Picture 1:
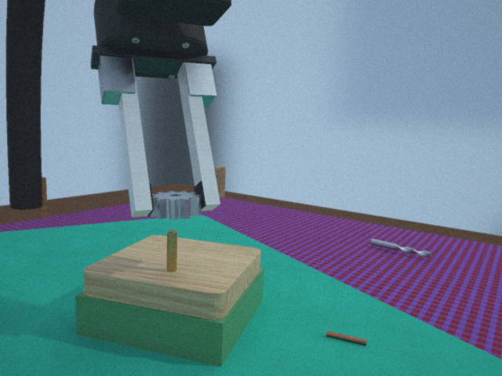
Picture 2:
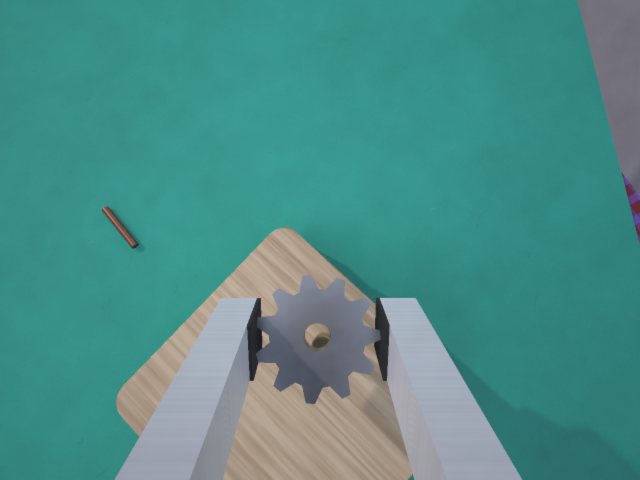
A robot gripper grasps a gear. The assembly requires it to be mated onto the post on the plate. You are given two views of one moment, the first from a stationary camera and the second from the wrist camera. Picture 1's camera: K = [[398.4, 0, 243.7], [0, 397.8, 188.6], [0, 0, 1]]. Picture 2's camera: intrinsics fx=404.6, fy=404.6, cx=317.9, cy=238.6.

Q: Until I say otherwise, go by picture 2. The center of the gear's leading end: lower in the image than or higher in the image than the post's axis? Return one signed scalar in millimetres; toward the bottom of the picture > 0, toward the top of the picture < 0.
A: -3.9
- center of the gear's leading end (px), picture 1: (175, 213)
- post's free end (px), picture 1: (172, 230)
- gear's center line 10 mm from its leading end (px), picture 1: (175, 199)
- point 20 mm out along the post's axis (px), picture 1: (172, 201)
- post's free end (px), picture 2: (322, 345)
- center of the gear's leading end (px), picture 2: (317, 335)
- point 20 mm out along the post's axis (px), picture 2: (320, 350)
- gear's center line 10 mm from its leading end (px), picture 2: (317, 336)
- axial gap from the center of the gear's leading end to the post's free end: 12.5 mm
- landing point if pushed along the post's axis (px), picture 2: (318, 333)
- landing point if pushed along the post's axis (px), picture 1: (175, 232)
